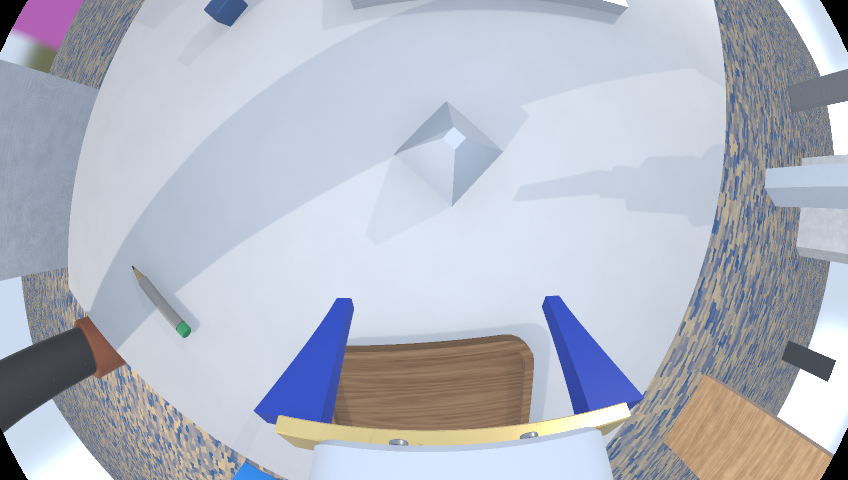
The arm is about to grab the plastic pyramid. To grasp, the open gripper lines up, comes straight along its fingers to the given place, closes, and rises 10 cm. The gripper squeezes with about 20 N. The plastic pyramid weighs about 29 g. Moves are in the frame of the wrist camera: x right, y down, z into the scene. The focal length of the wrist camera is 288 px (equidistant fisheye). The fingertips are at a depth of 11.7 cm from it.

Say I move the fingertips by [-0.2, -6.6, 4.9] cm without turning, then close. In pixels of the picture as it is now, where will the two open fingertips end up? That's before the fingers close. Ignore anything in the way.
[369, 173] and [506, 173]

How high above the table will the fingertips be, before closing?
0.9 cm

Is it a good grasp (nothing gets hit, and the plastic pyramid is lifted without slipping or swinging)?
No
